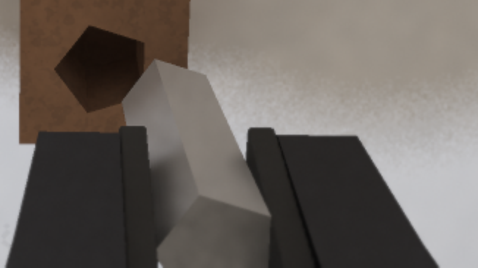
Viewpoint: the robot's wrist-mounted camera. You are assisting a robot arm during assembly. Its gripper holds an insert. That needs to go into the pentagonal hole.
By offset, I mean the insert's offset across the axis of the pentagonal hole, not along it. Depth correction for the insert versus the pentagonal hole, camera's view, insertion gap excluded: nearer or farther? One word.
nearer
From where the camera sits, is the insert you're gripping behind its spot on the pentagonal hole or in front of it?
Behind
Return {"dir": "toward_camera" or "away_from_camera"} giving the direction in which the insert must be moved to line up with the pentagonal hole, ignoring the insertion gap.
{"dir": "toward_camera"}
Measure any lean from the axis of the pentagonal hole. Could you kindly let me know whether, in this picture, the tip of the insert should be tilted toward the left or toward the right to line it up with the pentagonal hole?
The tip should be tilted toward the right.
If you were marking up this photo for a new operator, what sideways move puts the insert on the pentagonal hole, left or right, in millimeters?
Left, 5.6 mm
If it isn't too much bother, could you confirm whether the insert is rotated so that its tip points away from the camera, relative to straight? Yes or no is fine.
Yes
